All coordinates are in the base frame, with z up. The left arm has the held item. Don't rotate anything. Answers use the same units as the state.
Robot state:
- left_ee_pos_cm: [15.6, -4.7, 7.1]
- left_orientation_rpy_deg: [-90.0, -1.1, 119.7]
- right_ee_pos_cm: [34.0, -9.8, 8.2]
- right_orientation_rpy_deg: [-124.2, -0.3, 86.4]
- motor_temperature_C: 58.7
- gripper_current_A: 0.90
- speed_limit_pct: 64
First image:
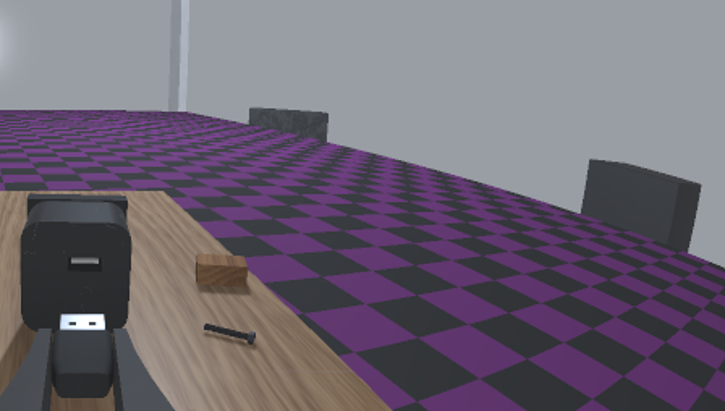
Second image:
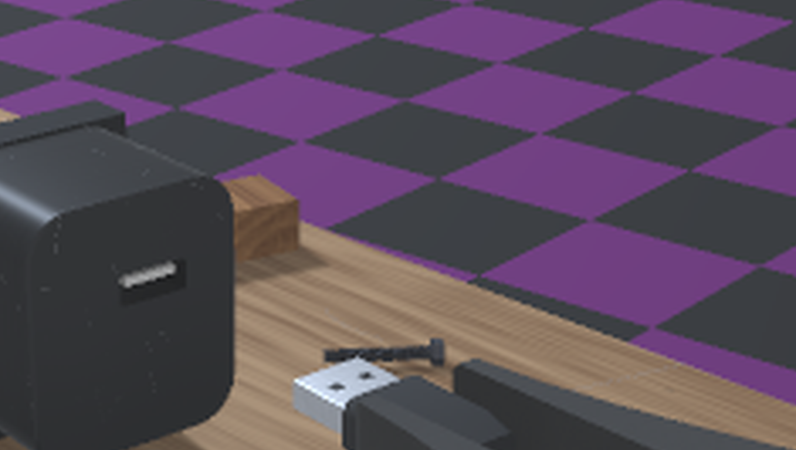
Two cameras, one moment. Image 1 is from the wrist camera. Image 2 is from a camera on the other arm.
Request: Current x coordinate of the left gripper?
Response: 15.6

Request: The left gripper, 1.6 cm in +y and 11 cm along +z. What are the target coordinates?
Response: [15.6, -3.1, 18.1]
